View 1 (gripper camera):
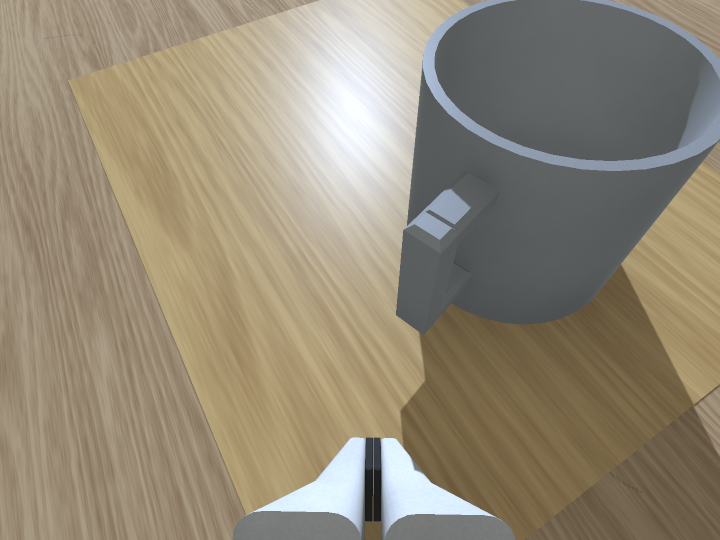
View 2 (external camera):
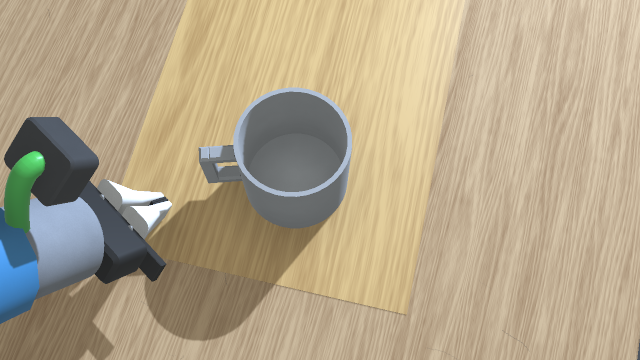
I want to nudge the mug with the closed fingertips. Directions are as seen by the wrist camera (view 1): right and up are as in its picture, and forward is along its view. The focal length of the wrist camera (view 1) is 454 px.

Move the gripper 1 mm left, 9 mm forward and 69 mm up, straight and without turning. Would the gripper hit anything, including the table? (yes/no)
yes
